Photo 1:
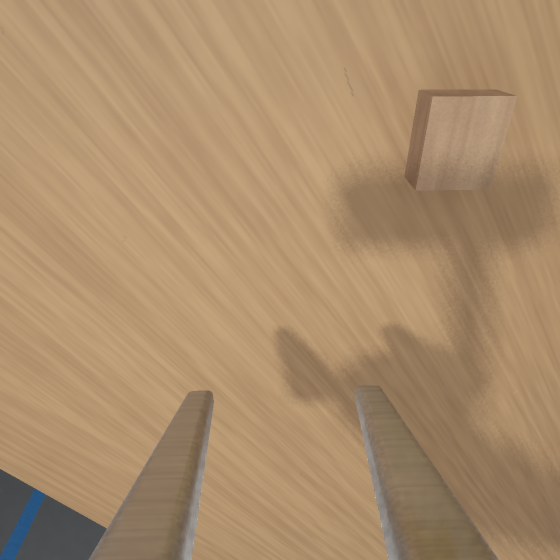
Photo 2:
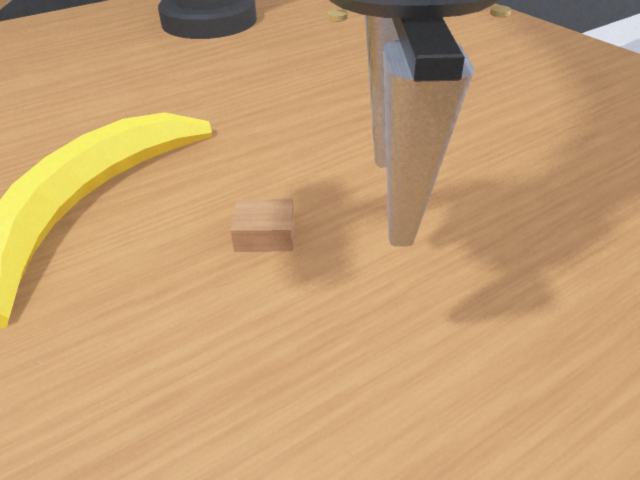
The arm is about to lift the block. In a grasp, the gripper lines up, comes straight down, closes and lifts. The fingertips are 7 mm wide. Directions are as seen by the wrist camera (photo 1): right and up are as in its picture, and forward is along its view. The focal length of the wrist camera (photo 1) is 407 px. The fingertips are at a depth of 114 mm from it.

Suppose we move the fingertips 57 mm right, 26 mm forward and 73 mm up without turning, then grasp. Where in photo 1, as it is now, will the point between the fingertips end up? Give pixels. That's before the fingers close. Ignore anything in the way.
[449, 163]

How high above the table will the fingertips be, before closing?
5 mm

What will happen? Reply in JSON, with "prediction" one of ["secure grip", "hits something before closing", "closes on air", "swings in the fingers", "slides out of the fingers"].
{"prediction": "secure grip"}
